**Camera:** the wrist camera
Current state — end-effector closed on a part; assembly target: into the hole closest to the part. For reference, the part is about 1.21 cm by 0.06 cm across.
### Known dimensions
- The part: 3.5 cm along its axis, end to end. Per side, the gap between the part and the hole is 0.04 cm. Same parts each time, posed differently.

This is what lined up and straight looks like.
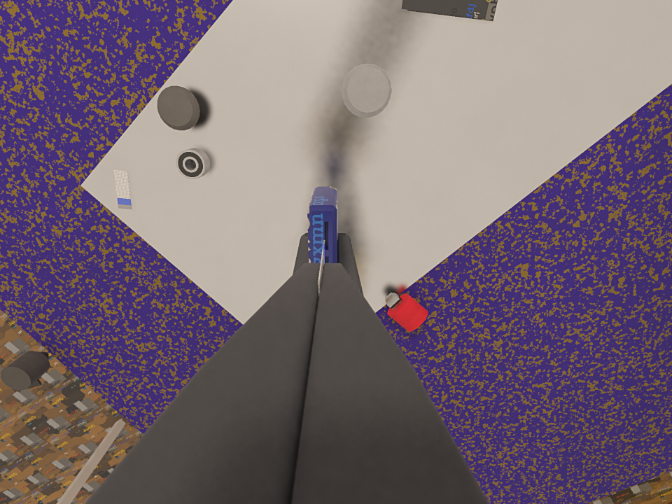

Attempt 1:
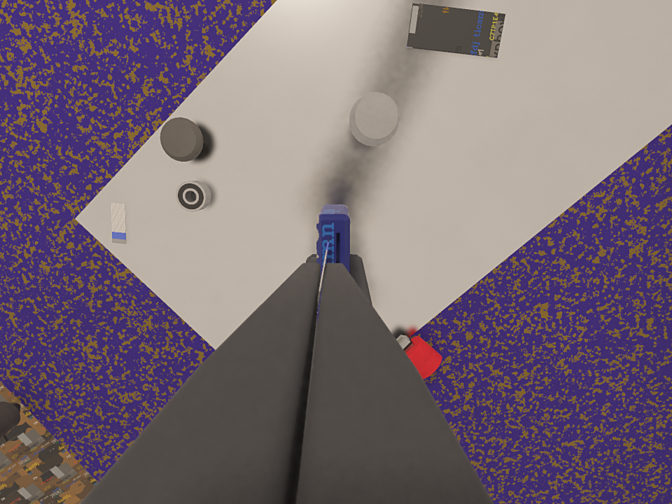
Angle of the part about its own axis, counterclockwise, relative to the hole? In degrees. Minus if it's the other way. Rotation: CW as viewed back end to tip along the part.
-8
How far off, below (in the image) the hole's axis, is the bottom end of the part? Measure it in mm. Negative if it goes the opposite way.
0
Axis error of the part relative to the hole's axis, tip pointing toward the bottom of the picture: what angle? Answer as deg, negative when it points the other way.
-15
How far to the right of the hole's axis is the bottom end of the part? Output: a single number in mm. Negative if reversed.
-4
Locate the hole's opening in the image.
[338, 250]
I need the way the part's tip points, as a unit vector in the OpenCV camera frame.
[0.06, -0.46, 0.88]
